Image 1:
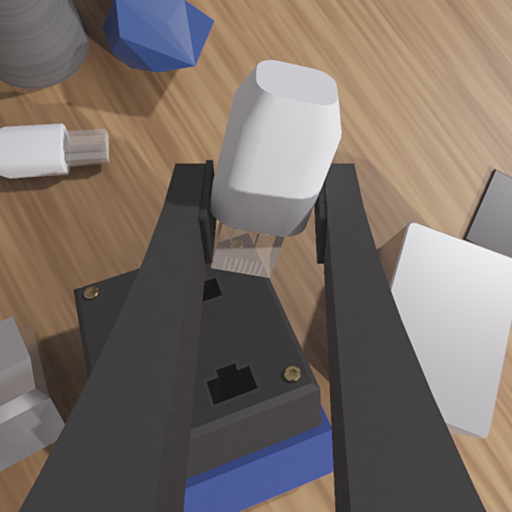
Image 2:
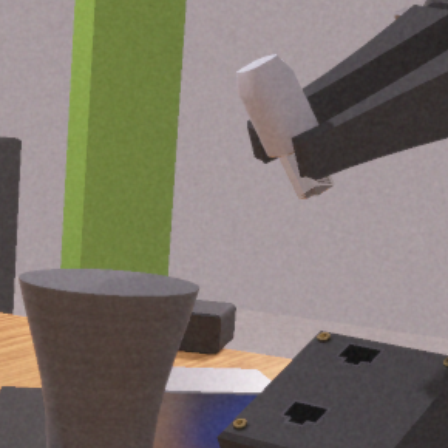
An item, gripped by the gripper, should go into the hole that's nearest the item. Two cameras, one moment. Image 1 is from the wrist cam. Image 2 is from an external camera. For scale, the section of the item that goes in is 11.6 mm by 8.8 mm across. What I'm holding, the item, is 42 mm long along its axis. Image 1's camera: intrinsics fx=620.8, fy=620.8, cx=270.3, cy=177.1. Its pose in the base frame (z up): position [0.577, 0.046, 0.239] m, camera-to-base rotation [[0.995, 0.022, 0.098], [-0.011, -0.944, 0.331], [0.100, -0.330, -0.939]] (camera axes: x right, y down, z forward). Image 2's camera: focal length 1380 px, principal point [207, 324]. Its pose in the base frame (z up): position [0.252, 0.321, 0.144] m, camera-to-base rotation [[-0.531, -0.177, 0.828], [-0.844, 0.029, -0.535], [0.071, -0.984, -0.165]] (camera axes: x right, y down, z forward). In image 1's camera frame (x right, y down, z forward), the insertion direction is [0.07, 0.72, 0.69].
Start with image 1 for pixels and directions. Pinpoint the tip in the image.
[241, 261]

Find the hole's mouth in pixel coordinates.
[231, 385]

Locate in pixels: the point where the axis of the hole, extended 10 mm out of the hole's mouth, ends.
[227, 365]

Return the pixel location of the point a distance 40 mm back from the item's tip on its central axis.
[294, 92]

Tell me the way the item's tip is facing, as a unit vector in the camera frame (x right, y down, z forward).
[-0.24, 0.75, 0.62]

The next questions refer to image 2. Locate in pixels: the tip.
[317, 190]

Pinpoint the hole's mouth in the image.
[359, 353]

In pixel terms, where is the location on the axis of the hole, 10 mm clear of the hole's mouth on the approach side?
[354, 327]

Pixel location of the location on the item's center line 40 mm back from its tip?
[259, 69]

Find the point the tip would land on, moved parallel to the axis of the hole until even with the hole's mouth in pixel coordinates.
[350, 340]

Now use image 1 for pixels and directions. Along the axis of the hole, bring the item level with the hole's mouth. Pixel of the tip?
[263, 393]

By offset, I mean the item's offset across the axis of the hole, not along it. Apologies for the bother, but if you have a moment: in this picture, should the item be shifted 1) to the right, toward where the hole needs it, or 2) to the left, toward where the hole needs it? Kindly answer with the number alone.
2

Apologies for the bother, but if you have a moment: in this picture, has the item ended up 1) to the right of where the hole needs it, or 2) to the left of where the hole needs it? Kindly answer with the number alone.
1

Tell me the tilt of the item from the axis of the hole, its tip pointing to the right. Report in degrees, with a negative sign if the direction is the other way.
-18

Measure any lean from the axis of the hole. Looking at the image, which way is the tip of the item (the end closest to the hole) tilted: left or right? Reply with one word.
left

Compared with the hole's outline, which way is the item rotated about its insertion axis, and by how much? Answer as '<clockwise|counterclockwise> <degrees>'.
clockwise 21

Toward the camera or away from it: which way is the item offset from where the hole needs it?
Toward

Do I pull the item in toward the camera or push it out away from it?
Push it out away from the camera, 4.4 mm.

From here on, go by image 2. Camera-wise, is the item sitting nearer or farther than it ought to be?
farther

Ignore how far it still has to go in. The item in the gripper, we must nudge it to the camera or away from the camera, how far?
To the camera, 8.5 mm.
